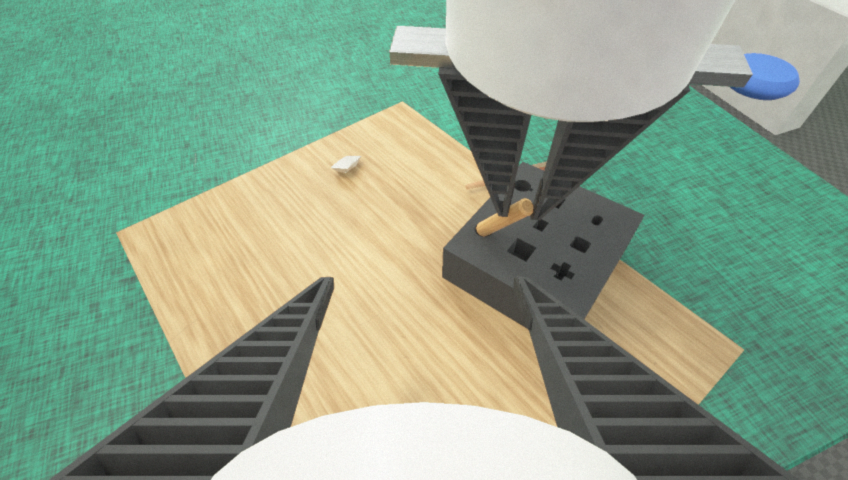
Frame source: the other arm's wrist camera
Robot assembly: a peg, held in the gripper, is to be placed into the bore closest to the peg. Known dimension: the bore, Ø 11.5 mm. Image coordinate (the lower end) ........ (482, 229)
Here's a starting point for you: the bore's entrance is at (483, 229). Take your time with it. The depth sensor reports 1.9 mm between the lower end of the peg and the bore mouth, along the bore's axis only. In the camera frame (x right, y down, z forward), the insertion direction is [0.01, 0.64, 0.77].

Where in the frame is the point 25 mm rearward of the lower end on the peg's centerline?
(502, 219)

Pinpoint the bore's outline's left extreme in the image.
(474, 228)

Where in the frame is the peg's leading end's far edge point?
(483, 225)

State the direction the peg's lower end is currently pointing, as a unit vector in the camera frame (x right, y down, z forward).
[-0.34, 0.22, 0.91]

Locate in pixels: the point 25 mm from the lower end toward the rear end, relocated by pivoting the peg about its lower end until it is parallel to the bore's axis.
(486, 201)

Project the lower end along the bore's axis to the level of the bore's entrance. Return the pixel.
(482, 231)

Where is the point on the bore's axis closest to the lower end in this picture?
(484, 227)

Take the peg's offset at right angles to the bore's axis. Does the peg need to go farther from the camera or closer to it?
Farther from the camera, by 1.9 mm.

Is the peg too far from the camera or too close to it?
Too close to the camera, by 1.9 mm.

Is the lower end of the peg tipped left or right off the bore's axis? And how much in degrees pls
25° left

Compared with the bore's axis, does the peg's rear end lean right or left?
right

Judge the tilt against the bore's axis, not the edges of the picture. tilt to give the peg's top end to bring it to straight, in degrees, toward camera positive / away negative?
-22°

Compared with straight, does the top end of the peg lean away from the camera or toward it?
toward
